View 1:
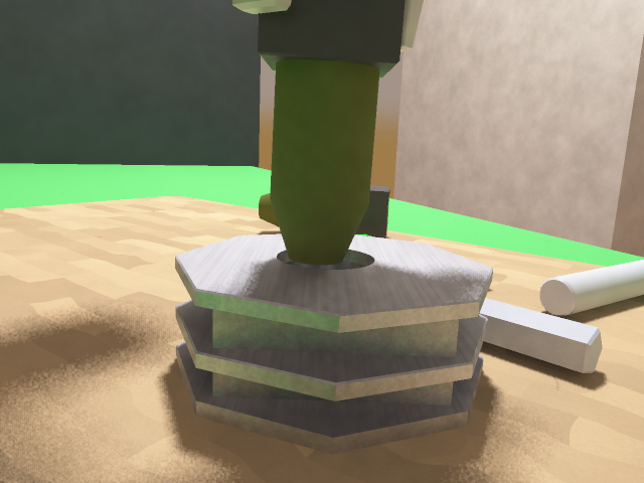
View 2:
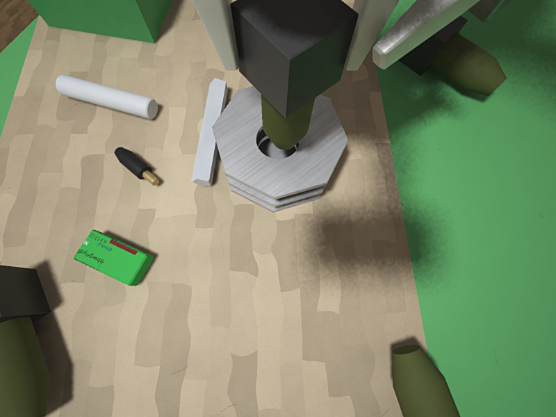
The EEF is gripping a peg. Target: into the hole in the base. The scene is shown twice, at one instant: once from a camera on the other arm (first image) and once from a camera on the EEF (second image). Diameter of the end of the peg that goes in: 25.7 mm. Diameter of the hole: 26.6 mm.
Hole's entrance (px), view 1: (325, 257)
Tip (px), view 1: (315, 258)
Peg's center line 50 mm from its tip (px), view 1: (328, 61)
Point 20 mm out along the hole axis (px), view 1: (329, 183)
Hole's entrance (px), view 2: (277, 139)
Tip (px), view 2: (284, 139)
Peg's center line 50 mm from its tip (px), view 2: (289, 74)
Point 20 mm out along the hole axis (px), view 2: (279, 118)
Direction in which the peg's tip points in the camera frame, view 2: [-0.02, 0.32, 0.95]
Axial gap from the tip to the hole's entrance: 0.3 mm
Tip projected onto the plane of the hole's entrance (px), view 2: (284, 139)
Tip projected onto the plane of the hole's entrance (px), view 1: (315, 259)
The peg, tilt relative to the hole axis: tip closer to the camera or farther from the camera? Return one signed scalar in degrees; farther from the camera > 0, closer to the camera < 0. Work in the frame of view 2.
-0.9
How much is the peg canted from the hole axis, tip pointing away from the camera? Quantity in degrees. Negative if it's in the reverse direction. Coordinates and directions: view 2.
-0.9
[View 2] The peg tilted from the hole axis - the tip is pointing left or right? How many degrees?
Right, 0.9°
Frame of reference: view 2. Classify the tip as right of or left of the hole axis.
Right
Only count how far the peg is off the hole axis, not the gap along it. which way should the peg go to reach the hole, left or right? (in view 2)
left
